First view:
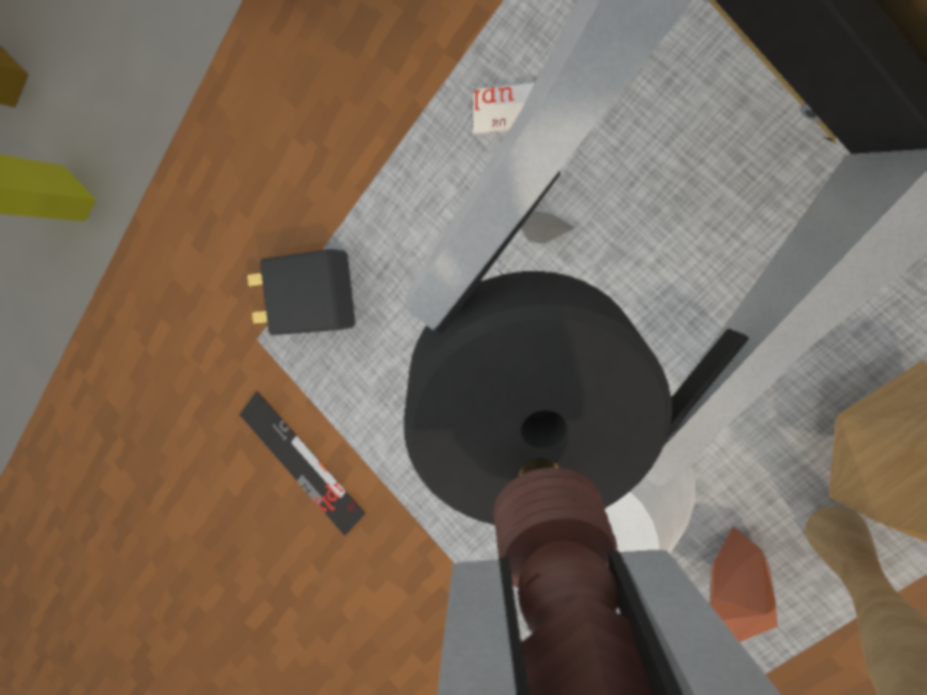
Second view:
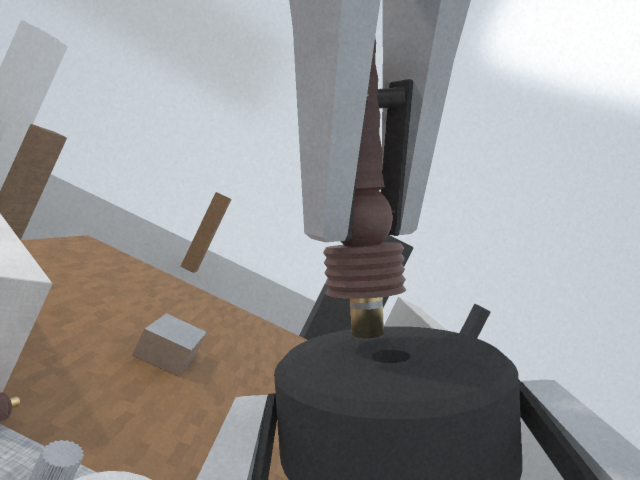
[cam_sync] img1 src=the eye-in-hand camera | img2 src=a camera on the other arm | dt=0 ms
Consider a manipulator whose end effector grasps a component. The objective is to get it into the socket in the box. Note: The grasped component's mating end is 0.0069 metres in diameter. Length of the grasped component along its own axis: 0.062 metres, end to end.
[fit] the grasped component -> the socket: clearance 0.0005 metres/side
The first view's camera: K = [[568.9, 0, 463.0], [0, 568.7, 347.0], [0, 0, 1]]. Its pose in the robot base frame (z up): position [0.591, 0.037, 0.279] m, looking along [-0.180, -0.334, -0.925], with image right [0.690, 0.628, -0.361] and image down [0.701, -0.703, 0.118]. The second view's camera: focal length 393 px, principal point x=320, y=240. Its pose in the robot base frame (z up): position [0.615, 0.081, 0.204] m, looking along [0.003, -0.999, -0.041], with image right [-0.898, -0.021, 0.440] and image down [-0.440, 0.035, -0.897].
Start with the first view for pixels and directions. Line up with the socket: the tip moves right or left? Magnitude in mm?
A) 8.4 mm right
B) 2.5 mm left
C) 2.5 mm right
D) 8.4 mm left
C
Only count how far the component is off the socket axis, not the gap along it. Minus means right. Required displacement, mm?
-2.5 mm
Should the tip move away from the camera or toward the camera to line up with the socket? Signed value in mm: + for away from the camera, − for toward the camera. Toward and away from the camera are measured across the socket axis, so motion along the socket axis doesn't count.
-6.5
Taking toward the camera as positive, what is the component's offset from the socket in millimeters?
-6.5 mm
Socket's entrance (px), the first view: x=543, y=429
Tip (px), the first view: x=539, y=473
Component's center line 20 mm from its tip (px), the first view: x=560, y=565
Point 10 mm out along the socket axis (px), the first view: x=553, y=466
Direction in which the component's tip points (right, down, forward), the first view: [-0.03, -0.45, 0.89]
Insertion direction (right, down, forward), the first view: [-0.03, -0.45, 0.89]
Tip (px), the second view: x=368, y=333
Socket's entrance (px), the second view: x=390, y=356
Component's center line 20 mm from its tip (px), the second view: x=362, y=241
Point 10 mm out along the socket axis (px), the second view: x=387, y=306
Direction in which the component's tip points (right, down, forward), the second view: [0.06, 1.00, 0.03]
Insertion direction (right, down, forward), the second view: [0.06, 1.00, 0.03]
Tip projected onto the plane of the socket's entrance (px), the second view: x=368, y=348
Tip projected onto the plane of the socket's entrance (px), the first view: x=536, y=461
